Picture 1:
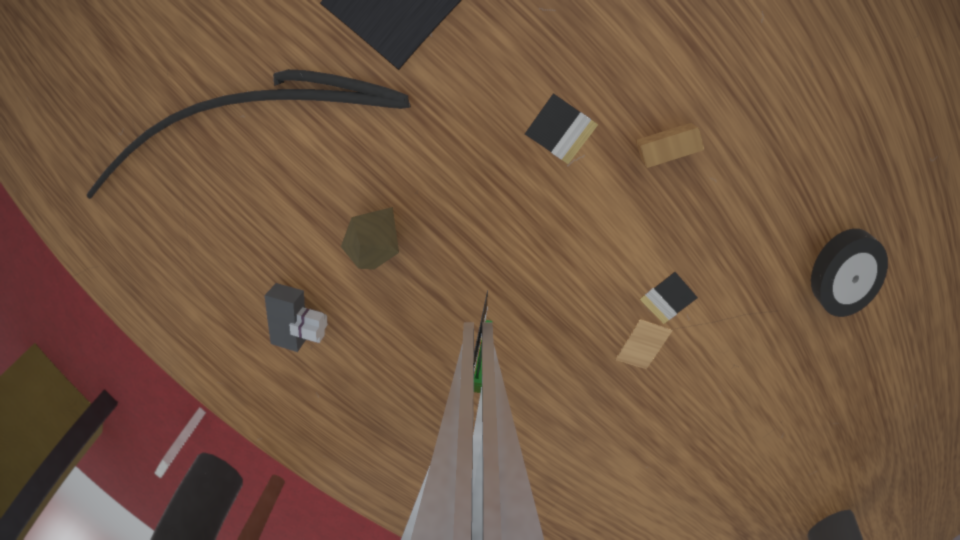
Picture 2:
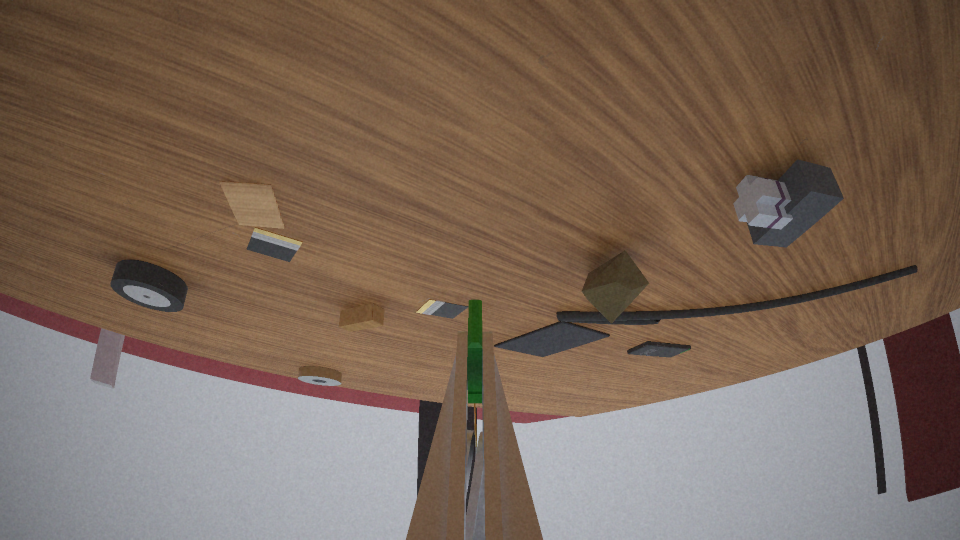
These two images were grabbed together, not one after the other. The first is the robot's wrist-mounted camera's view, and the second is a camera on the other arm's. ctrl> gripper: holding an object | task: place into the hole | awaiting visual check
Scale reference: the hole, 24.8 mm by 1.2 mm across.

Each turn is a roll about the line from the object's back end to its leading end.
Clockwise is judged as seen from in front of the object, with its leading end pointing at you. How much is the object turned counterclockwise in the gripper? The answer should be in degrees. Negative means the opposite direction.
11.4
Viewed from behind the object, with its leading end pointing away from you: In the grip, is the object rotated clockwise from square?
Yes
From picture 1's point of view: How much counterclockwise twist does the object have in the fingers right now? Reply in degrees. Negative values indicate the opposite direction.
-11.4
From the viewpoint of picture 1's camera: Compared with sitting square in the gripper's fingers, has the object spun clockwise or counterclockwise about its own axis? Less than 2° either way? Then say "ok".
Clockwise
